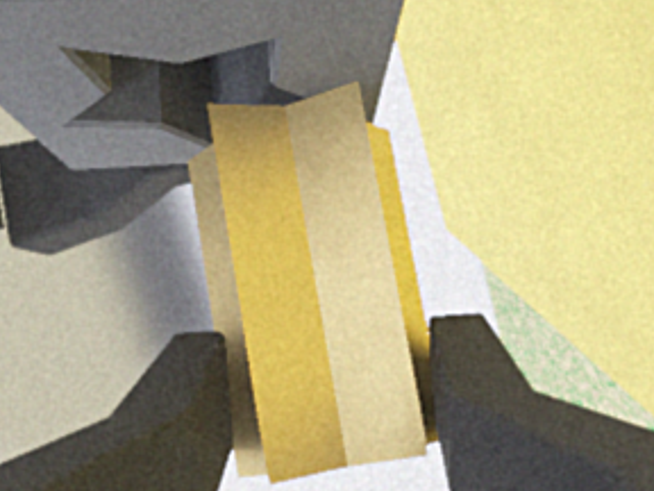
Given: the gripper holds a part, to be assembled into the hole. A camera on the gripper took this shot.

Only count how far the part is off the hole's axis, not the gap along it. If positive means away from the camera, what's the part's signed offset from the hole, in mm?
+9.2 mm
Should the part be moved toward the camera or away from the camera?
toward the camera
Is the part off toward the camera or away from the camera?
away from the camera
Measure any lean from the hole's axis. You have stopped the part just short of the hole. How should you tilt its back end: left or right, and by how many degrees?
Left, 6°
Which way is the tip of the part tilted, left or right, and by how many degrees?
Left, 6 degrees
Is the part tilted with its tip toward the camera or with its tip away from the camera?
It's tilted 2° with its tip away from the camera.
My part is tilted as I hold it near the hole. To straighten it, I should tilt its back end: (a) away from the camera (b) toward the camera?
a
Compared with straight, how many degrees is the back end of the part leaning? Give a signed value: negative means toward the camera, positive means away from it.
-2°
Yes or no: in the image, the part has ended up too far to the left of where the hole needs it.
No
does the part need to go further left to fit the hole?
yes
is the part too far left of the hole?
no
